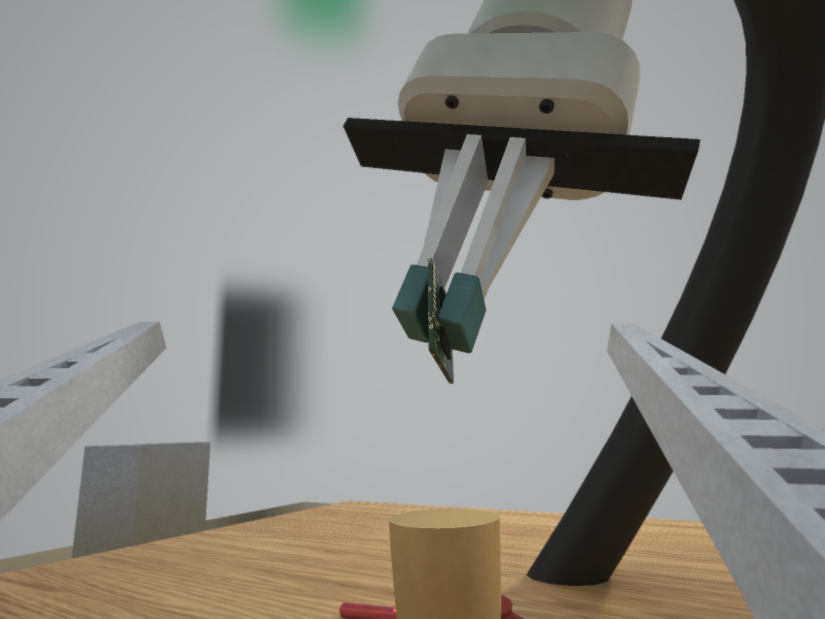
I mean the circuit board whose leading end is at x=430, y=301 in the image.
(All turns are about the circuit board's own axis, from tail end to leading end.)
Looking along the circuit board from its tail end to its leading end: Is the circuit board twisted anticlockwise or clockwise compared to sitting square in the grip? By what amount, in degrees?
20° clockwise

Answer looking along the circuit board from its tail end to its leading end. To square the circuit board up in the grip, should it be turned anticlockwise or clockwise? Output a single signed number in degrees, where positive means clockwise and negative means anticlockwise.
-20
